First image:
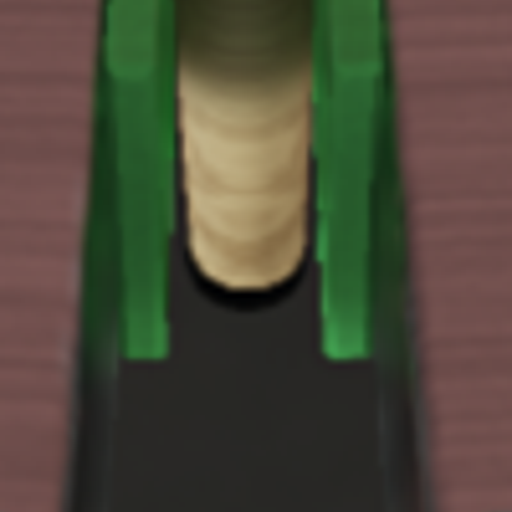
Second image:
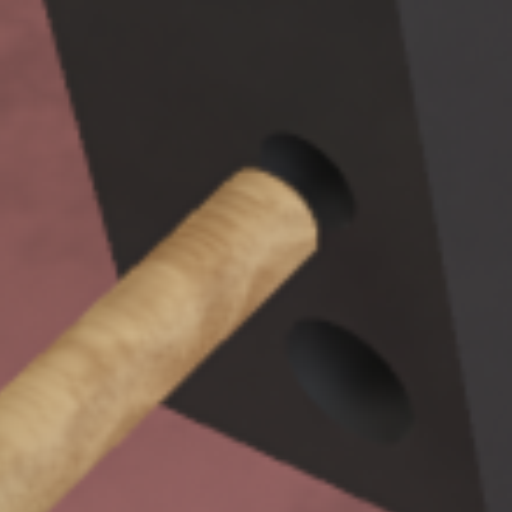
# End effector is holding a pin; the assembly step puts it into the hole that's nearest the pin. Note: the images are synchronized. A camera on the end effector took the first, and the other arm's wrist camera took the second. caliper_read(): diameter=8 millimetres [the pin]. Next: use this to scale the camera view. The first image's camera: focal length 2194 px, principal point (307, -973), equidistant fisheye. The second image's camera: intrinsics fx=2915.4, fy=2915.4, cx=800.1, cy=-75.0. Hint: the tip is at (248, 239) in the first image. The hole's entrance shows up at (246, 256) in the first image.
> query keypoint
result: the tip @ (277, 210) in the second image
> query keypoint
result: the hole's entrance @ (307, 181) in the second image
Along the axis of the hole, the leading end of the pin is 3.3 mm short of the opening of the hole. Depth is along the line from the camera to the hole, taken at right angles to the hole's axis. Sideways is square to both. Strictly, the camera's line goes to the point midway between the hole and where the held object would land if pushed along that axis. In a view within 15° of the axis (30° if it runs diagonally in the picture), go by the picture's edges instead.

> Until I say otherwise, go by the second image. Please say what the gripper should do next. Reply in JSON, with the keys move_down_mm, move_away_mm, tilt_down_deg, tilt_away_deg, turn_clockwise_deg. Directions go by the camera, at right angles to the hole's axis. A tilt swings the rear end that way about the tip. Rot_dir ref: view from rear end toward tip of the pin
{"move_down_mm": 0.0, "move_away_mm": -0.2, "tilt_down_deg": 0, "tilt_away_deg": 0, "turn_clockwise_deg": 0}
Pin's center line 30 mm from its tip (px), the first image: (245, 75)
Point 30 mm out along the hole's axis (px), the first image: (245, 99)
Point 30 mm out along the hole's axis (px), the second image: (22, 450)
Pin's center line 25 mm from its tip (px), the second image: (40, 435)
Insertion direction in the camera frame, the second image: [0.52, -0.54, 0.66]
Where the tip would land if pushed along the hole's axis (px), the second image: (306, 183)
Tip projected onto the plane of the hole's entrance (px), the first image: (248, 254)
